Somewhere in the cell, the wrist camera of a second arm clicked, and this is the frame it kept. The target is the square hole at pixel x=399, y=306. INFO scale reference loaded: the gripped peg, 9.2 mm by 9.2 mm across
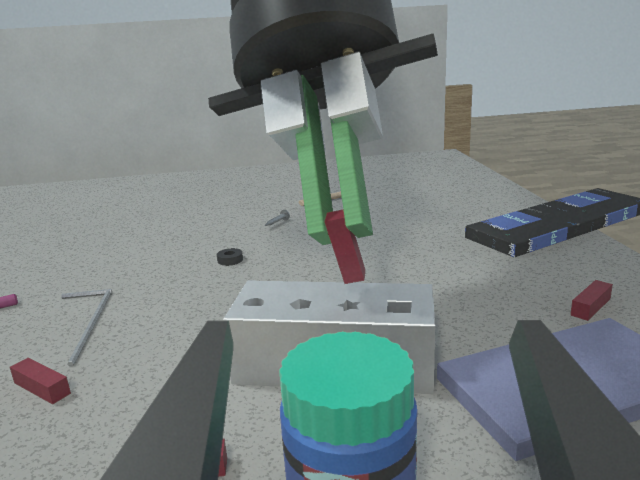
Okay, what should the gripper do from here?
Swing the gripped peg's back end 13.2 deg right and 5.5 deg away from the camera, pivoting on its leading end. Move the gripped peg 19.3 mm right and 10.2 mm toward the camera. Then slide it straight in.
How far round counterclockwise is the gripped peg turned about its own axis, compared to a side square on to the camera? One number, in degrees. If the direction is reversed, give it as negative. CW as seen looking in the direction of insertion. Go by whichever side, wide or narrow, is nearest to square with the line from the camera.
-13.3
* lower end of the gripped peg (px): (355,277)
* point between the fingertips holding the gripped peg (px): (341,234)
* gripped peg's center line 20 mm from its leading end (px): (343,239)
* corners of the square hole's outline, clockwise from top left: (387,300), (411,301), (411,312), (386,312)
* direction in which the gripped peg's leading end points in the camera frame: [0.29, 0.86, 0.42]
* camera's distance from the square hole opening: 25.0 cm
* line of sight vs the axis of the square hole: 61.8 deg
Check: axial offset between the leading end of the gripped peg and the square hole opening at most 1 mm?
no
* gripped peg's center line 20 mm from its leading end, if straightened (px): (353,235)
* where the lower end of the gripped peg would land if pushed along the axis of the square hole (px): (355,296)
